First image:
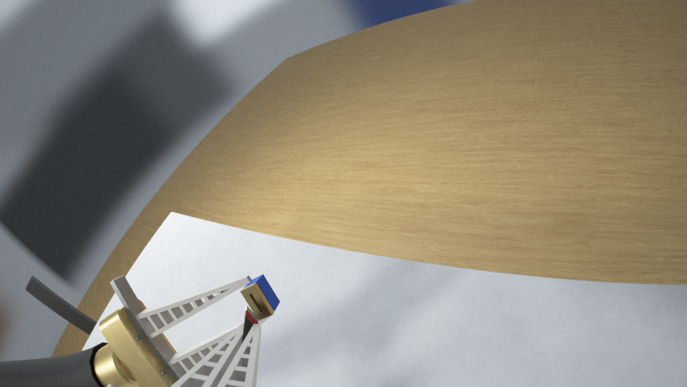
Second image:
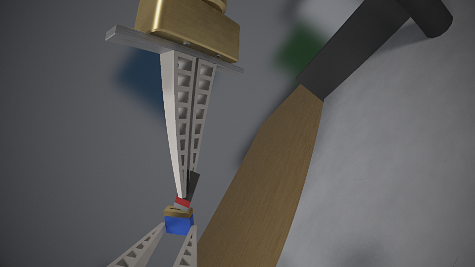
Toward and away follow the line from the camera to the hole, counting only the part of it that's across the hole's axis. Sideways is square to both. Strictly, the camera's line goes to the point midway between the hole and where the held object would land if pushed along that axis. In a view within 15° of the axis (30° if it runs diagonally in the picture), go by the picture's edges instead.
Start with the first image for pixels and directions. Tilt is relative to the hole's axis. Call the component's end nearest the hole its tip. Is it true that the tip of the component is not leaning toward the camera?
No
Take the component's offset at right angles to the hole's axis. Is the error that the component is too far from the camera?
Yes
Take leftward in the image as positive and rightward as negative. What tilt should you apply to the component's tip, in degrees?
-19°
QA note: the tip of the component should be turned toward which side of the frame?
Right
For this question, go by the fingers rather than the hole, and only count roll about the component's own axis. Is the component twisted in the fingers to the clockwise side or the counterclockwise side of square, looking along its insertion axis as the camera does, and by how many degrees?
the counterclockwise side, 28 degrees
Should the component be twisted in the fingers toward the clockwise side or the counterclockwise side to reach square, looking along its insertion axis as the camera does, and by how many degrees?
the clockwise side, 28 degrees
